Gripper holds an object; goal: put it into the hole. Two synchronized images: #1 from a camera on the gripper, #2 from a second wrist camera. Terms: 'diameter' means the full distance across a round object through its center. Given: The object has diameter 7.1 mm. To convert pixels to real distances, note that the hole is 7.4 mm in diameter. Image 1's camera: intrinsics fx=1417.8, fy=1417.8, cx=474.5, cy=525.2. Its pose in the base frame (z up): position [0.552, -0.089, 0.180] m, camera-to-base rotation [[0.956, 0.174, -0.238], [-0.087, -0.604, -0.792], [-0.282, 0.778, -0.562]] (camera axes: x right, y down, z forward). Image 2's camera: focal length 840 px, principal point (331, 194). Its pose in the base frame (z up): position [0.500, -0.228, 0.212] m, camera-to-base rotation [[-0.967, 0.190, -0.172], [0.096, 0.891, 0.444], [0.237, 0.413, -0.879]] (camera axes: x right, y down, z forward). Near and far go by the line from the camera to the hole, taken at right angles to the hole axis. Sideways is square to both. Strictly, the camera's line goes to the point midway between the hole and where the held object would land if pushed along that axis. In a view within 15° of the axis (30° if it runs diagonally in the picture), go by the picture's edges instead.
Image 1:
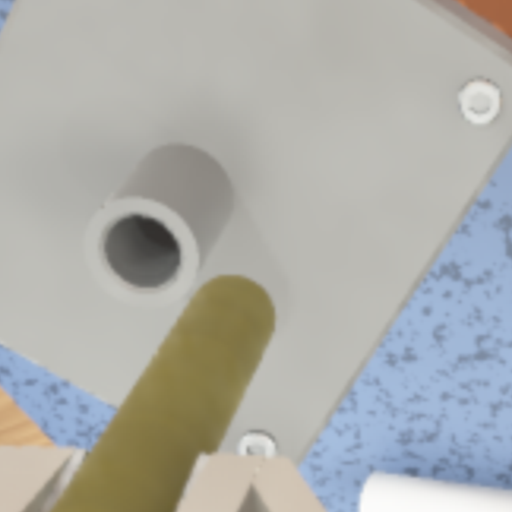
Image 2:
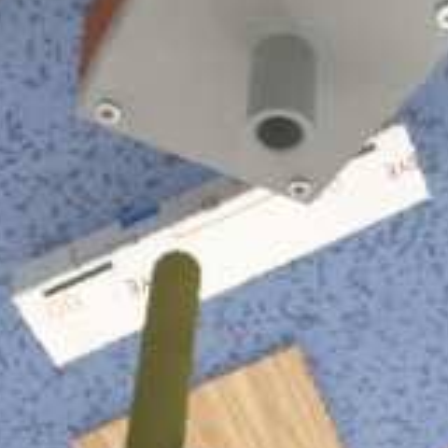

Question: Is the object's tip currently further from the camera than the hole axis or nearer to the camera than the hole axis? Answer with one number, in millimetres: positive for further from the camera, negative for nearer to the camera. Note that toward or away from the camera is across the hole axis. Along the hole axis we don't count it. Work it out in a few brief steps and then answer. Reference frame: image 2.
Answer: Image 2: tip at (179, 254), hole at (279, 135)
Image 1: tip at (240, 303), hole at (141, 253)
Let g be the gap along the axis, d the offset away from image 2's camera, and s the offset to the right in image 2
s ≈ -12.9 mm
In image 2 it looks 17.7 mm out along the axis: 0.7 g + 0.71 d + 0.05 s = 17.7
In image 1 it looks -1.4 mm out along the axis: 0.42 g - 0.8 d + 0.43 s = -1.4
Solving: g = 20.5 mm, d = 5.6 mm
Final answer: 5.6

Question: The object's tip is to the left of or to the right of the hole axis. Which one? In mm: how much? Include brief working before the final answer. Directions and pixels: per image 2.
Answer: Tip at (179, 254), hole at (279, 135)
Gap along the axis ≈ 20.4 mm
Pushed straight in, it lands at (194, 151)
Its miss has a component of 82.7 px to the left
Scale that way ≈ 6.41 px/mm
Offset = 82.7 / 6.41 = 12.9 mm
Final answer: Left, 12.9 mm

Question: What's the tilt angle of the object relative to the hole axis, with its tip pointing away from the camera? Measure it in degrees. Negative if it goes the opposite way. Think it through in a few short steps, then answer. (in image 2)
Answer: If it were straight, the object would be seen about 53° from end-on
It's seen about 56° from end-on
Its back end leans 56 - 53 = 3° further from the camera, so its tip points nearer to the camera
Final answer: -3

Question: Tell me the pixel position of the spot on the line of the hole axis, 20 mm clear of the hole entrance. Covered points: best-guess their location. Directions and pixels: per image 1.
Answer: (84, 335)

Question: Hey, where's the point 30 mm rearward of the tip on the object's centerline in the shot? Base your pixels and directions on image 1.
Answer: (151, 460)

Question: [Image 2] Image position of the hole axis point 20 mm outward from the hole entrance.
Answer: (273, 236)

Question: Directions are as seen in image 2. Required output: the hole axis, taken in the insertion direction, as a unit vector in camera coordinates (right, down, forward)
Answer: [0.00, -0.75, 0.66]

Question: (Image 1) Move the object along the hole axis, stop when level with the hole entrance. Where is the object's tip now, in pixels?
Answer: (279, 223)
